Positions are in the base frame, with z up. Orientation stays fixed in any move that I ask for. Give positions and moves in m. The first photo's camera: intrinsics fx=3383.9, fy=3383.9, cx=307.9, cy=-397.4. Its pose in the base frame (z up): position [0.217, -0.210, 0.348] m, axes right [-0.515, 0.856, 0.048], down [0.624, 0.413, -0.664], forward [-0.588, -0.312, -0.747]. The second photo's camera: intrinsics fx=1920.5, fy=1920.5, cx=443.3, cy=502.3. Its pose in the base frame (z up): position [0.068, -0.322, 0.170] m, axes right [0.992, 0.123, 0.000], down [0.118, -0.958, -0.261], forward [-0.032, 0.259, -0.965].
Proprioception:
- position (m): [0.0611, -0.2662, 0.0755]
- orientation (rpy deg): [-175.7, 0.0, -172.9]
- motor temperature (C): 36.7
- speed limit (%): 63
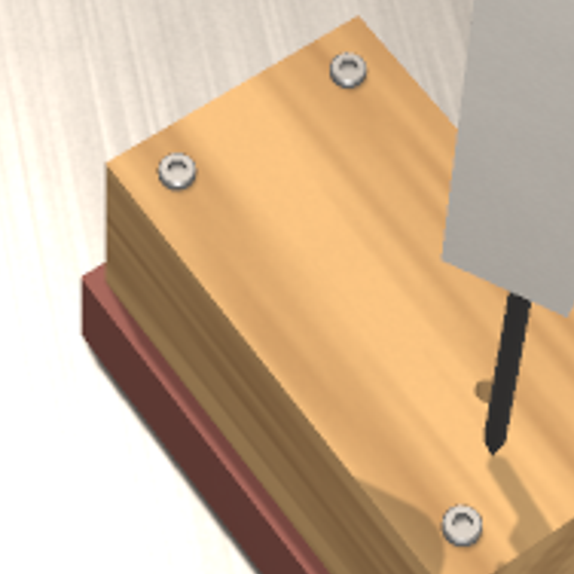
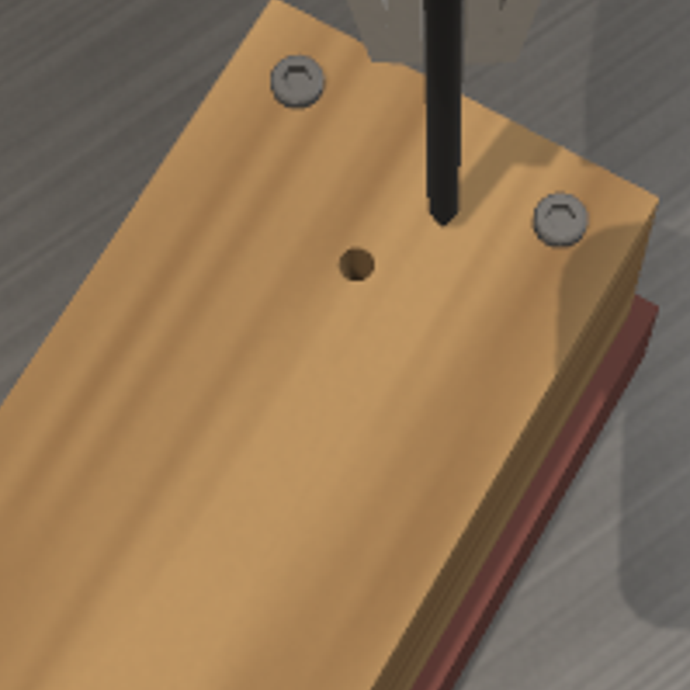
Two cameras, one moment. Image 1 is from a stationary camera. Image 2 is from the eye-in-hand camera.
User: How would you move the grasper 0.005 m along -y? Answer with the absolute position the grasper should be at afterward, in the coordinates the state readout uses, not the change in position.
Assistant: [0.0611, -0.2712, 0.0755]
